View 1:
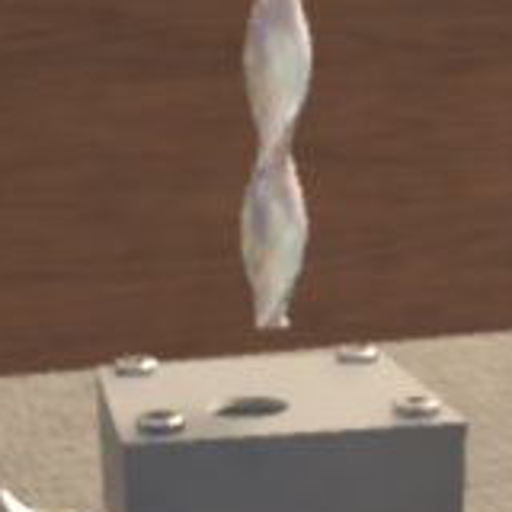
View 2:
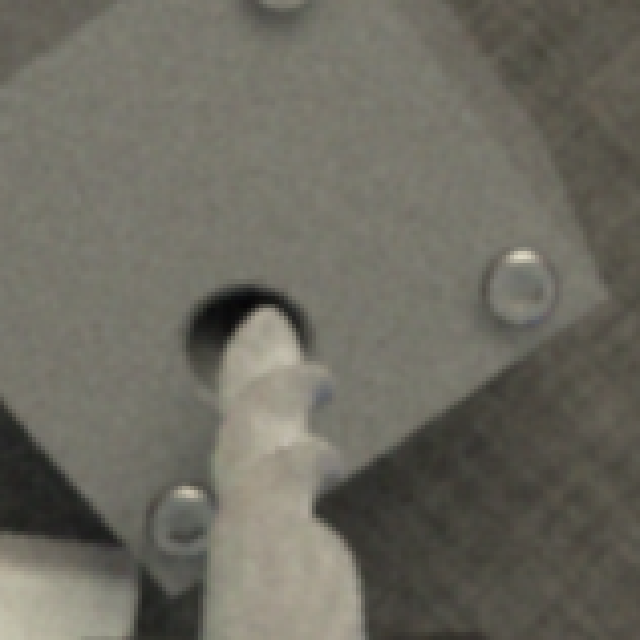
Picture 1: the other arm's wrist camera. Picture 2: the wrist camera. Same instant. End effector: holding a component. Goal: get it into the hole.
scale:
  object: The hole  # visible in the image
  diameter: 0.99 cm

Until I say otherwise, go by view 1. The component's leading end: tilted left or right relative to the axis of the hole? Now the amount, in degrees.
left, 2 degrees

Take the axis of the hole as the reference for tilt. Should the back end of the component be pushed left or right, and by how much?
Left, 2°

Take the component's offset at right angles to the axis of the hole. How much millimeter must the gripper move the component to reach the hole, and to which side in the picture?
3.4 mm to the left

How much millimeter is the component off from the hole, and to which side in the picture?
3.4 mm to the right

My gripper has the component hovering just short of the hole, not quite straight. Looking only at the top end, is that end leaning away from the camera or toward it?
Away from the camera.

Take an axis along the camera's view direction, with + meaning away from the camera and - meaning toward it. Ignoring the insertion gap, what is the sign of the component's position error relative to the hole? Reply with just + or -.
+
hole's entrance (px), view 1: [247, 407]
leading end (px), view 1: [270, 325]
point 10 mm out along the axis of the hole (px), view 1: [245, 336]
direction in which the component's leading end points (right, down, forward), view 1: [-0.03, 0.98, 0.19]
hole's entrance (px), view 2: [246, 349]
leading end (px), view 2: [276, 360]
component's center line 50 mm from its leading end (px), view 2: [280, 546]
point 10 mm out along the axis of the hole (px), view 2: [247, 393]
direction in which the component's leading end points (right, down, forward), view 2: [-0.12, -0.21, 0.97]
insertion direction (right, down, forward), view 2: [-0.14, -0.34, 0.93]
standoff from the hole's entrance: 1.11 cm
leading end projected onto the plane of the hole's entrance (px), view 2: [273, 313]
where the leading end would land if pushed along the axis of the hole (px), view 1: [271, 403]

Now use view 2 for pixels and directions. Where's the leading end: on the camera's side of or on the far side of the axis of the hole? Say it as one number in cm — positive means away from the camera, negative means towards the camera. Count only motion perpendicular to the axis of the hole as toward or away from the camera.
-0.31

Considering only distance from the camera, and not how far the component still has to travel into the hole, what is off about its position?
It is too close to the camera
